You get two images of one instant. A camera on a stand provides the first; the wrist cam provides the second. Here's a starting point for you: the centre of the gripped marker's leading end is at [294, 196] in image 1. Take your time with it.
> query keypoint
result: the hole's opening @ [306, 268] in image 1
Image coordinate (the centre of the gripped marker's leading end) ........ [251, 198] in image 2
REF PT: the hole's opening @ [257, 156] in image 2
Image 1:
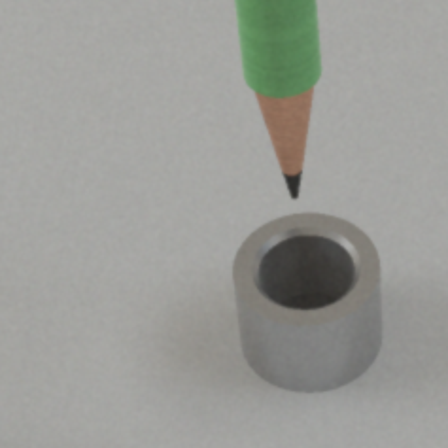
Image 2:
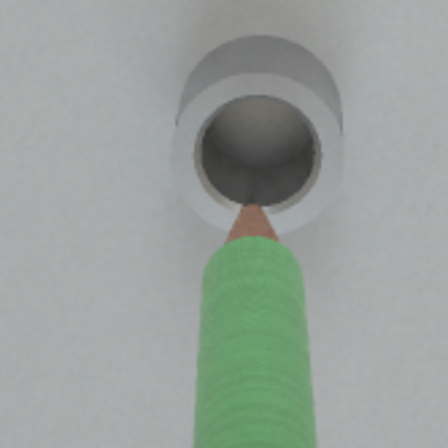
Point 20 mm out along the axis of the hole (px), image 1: [301, 206]
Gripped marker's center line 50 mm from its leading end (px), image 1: [277, 14]
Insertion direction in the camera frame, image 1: [0.04, 0.66, 0.75]
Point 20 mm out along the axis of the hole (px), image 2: [254, 197]
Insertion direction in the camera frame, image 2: [-0.04, -0.27, 0.96]
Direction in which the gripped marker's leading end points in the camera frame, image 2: [-0.07, -0.26, 0.96]
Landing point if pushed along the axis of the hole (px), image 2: [255, 149]
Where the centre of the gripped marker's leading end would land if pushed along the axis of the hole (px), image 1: [300, 269]
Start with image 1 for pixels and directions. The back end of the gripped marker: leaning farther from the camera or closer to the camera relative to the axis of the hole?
Farther
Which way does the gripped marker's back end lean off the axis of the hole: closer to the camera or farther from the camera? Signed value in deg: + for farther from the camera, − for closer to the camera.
+2
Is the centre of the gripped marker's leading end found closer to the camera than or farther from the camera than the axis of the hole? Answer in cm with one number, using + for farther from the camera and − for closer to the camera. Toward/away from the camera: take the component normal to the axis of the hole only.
-0.04
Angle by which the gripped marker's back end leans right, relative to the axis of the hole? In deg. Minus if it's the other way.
-1
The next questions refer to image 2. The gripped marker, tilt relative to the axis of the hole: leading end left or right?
Left
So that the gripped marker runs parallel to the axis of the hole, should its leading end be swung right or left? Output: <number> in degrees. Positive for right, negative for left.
+2
